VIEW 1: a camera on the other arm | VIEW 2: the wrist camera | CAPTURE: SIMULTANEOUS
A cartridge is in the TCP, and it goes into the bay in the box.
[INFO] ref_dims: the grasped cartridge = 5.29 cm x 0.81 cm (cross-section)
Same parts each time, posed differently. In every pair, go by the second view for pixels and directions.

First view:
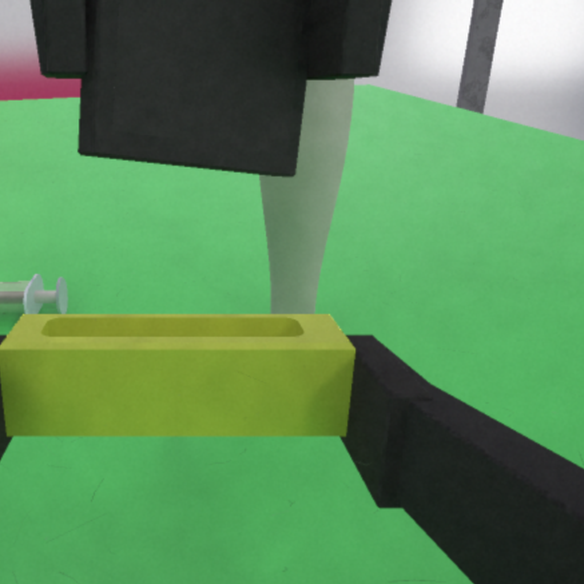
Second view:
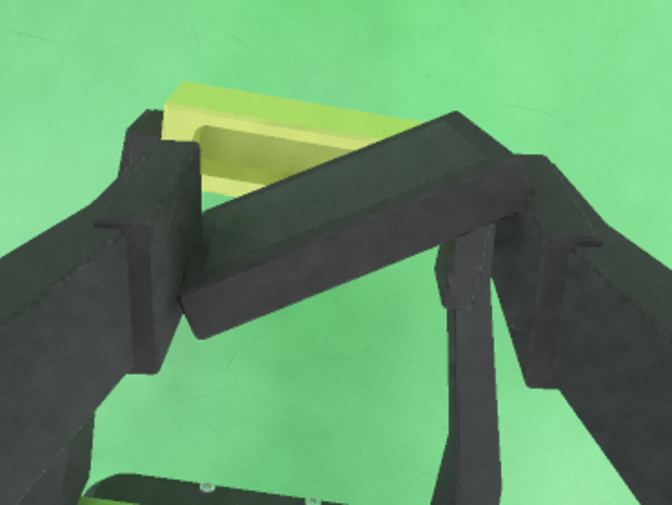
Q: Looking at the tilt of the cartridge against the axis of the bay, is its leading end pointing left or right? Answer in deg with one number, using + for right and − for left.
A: -5

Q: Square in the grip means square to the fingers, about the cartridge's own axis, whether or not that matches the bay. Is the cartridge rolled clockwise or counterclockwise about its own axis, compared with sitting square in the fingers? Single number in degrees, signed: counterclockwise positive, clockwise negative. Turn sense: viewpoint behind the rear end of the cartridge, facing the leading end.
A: 23

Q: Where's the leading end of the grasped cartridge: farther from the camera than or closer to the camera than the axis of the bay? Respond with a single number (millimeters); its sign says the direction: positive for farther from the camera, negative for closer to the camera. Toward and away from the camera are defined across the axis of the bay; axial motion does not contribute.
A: -11.0

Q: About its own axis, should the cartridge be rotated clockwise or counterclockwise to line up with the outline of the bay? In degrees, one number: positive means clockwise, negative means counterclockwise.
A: 31
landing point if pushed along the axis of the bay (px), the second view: [341, 127]

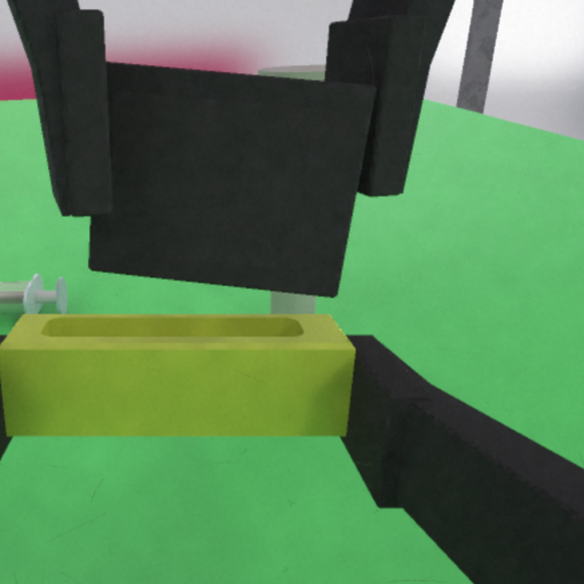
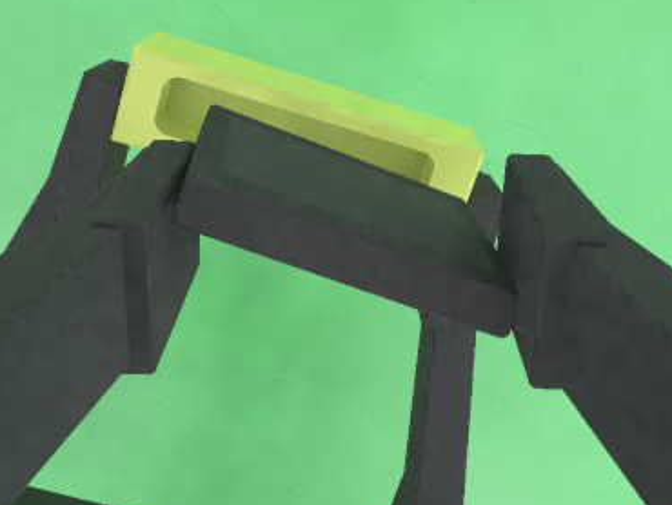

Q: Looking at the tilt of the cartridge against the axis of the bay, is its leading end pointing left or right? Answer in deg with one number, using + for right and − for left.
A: -5

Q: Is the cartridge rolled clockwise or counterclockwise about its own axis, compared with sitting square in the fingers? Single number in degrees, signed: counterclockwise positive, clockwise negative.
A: -21

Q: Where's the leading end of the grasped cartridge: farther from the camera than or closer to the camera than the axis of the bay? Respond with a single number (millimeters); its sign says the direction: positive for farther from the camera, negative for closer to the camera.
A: 1.5

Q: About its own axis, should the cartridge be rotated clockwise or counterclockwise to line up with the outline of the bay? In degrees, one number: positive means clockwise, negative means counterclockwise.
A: -6
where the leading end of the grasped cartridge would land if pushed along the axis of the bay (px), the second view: [335, 155]

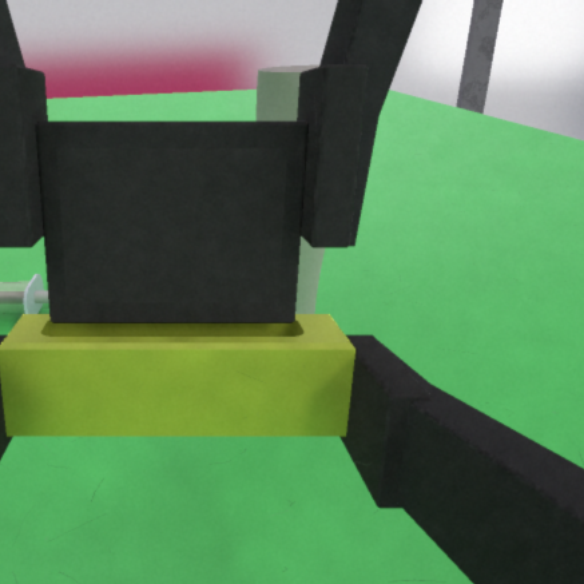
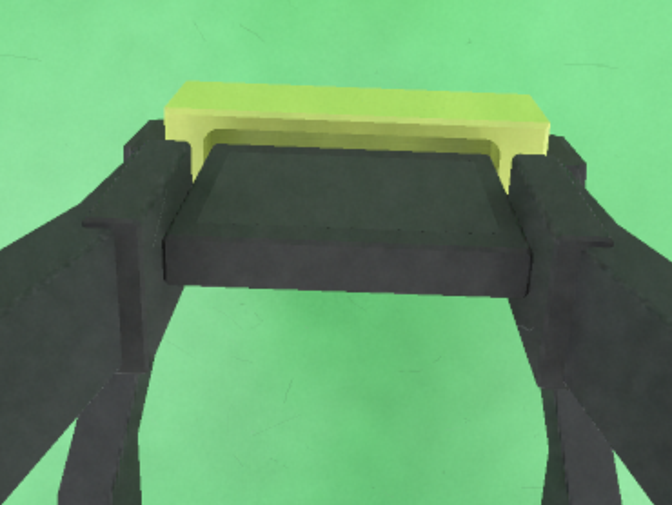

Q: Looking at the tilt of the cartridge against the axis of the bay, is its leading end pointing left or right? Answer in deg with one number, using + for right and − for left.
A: 0

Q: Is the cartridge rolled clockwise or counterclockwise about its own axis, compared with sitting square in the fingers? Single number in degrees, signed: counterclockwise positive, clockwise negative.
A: 0

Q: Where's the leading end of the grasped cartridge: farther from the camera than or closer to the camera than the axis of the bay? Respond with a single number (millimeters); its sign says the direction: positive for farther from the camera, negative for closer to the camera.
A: 0.0

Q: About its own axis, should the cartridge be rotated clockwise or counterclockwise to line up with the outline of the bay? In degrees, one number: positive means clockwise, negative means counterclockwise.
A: 0
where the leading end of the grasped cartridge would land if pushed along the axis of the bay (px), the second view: [351, 164]

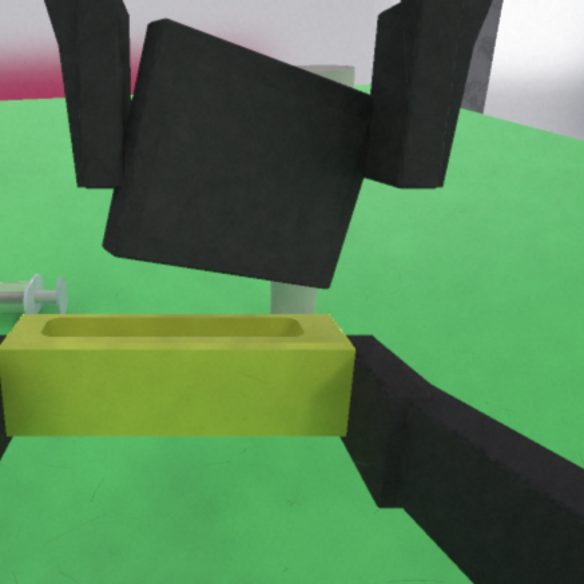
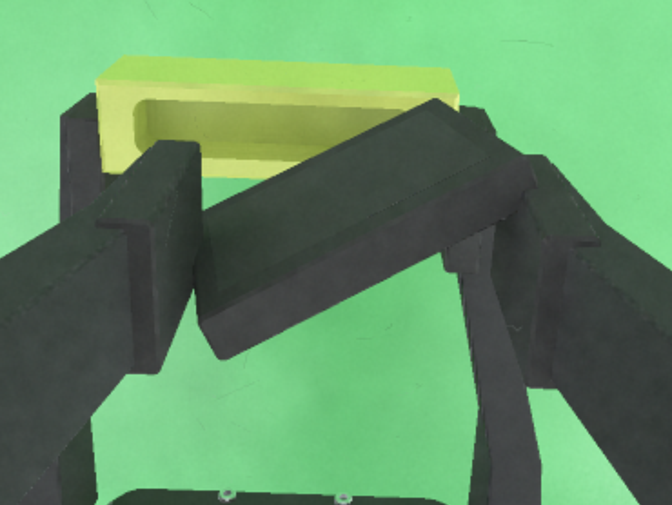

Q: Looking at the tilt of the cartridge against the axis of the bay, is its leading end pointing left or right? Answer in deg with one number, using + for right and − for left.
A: -12

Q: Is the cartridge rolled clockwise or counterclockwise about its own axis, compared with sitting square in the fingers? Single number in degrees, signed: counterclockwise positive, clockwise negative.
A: 26

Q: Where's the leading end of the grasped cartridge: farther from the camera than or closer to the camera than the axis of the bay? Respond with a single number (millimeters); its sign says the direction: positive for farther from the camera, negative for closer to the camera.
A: 0.9

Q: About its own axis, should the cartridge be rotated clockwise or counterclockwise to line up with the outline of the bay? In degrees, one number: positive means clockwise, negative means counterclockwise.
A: 25
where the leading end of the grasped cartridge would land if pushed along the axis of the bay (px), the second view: [325, 148]
